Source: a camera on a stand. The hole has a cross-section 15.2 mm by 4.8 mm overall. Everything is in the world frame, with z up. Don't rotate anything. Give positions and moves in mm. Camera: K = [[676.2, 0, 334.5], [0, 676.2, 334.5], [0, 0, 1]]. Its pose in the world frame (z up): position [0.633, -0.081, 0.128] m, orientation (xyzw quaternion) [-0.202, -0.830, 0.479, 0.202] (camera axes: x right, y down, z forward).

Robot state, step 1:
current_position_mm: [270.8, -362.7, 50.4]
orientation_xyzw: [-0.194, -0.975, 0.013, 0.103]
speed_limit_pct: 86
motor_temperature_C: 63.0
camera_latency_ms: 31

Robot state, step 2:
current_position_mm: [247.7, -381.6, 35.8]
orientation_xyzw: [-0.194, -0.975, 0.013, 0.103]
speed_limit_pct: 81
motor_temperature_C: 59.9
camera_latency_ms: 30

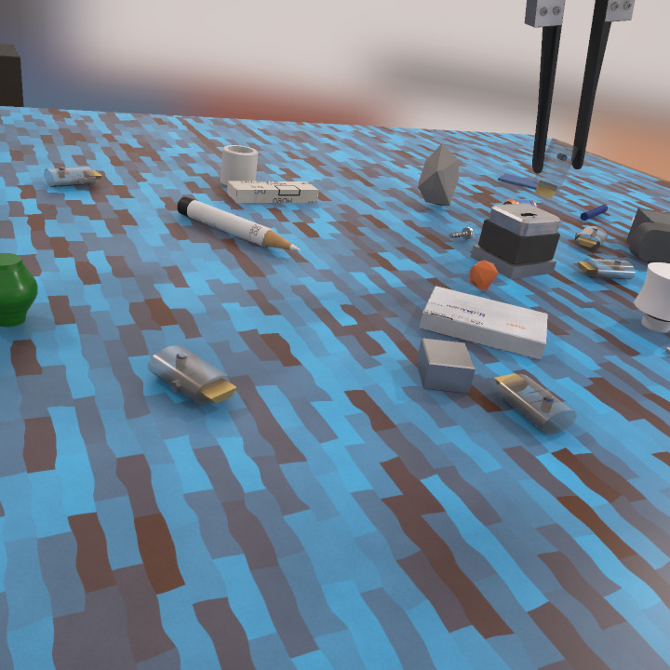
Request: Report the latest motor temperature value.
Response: 59.9 C

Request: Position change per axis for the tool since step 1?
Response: [-23.1, -18.9, -14.6]
